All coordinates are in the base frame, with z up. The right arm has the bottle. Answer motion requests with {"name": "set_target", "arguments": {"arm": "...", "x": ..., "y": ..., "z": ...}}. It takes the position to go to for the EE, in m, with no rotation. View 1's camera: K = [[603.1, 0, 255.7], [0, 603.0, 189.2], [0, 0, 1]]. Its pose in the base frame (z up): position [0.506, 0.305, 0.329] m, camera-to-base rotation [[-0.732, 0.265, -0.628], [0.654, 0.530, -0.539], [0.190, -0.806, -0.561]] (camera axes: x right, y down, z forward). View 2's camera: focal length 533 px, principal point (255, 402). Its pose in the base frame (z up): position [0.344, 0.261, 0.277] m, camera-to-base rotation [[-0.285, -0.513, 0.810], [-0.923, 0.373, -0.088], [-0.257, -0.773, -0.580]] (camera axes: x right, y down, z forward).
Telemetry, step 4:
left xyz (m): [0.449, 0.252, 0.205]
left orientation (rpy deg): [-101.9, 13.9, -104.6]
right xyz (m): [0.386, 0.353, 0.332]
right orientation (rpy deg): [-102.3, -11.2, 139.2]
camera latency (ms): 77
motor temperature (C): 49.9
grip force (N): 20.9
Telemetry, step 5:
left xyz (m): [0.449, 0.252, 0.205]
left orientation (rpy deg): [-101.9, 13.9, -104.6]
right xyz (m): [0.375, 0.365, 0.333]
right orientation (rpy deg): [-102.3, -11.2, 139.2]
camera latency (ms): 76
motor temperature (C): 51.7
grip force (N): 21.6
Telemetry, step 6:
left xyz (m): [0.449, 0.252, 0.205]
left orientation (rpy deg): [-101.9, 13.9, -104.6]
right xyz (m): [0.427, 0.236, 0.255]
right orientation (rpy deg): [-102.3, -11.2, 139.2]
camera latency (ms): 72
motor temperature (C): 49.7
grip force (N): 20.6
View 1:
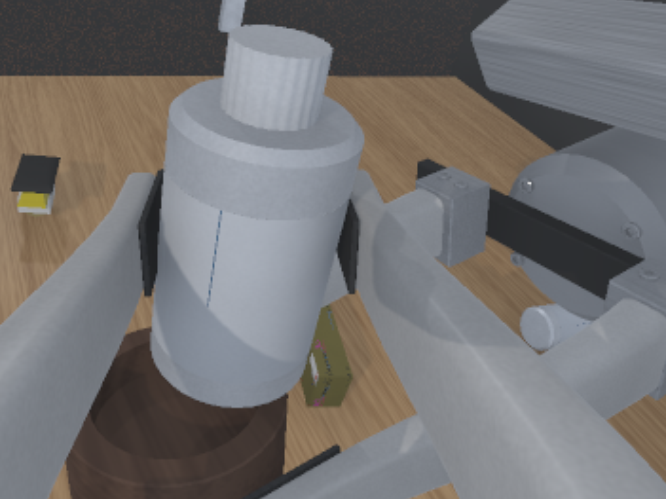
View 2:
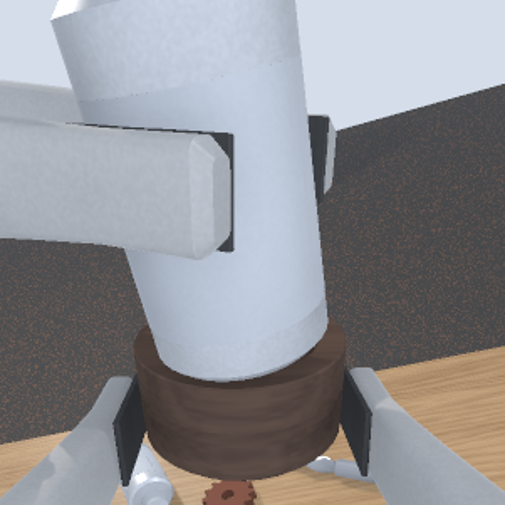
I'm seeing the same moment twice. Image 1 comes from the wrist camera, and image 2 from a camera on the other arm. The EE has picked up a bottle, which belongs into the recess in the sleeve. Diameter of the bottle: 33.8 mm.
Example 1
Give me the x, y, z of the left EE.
[0.449, 0.252, 0.205]
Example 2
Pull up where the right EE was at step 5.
[0.375, 0.365, 0.333]
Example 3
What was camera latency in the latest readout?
72 ms
